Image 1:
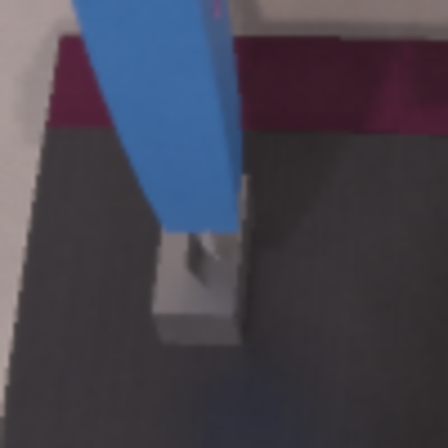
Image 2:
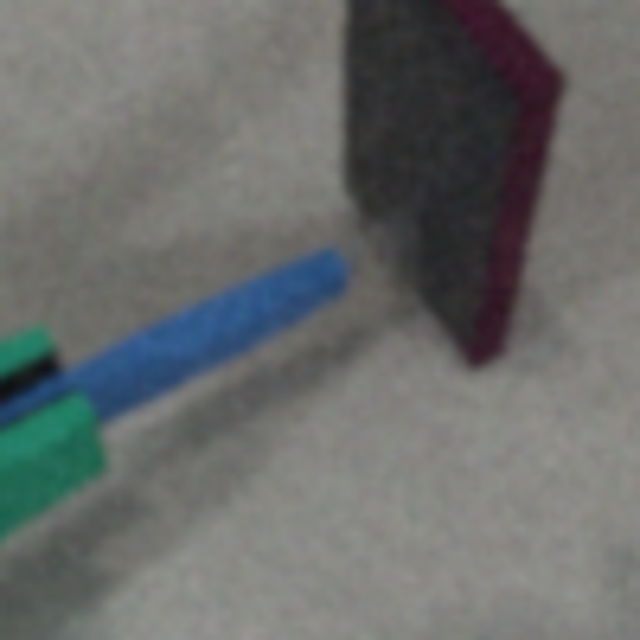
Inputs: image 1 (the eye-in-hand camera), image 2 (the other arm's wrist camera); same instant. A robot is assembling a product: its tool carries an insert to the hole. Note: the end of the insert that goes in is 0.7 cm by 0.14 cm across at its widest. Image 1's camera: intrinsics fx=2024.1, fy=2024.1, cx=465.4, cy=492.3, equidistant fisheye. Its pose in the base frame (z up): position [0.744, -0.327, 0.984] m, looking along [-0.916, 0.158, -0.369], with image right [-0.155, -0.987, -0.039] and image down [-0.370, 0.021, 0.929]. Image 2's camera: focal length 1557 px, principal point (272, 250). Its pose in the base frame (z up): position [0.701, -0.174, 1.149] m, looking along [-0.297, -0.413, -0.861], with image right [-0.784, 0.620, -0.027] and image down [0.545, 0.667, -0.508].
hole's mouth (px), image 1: (200, 242)
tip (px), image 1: (211, 223)
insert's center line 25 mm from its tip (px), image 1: (170, 60)
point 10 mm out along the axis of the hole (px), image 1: (186, 183)
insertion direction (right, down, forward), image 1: [0.00, 0.37, 0.93]
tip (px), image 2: (364, 256)
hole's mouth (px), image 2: (384, 253)
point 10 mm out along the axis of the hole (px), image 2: (337, 277)
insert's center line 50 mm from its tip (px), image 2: (120, 380)
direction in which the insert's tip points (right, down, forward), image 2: [0.87, -0.43, 0.25]
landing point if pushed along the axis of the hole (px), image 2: (380, 247)
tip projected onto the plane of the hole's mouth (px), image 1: (216, 244)
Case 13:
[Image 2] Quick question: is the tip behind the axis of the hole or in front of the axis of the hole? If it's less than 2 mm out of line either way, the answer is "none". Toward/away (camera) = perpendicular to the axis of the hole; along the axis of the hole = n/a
none
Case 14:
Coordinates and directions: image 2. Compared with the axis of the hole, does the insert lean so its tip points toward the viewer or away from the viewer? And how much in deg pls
away, 1°
